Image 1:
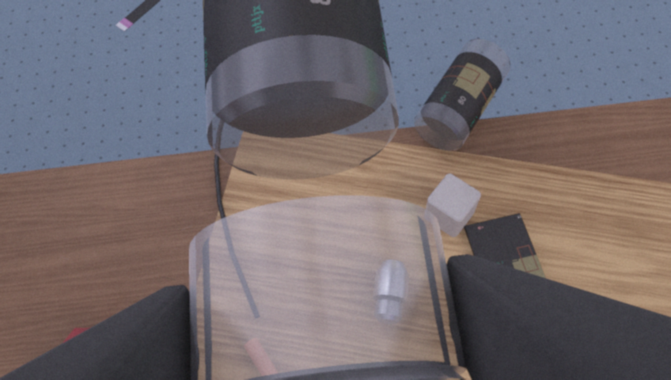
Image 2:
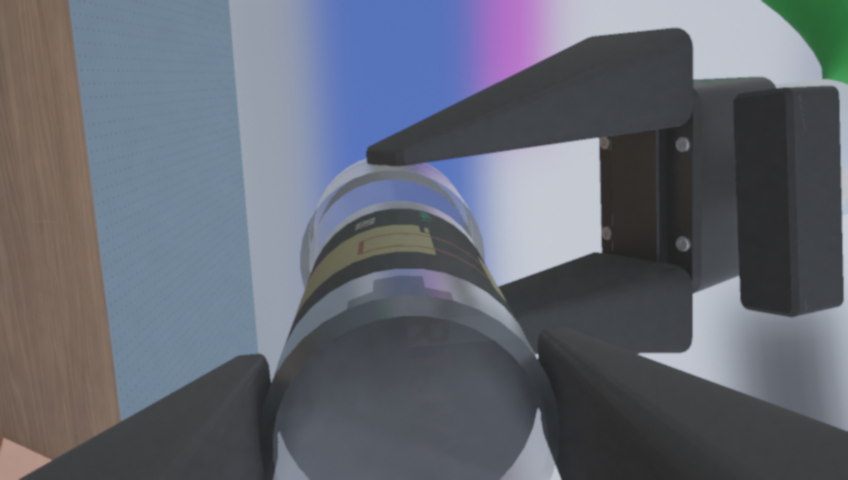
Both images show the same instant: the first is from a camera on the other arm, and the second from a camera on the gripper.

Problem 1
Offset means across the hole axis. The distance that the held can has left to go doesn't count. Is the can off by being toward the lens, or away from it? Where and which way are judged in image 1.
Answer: Toward the lens, 1.0 mm.
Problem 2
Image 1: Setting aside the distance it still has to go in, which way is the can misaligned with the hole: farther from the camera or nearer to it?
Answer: Nearer
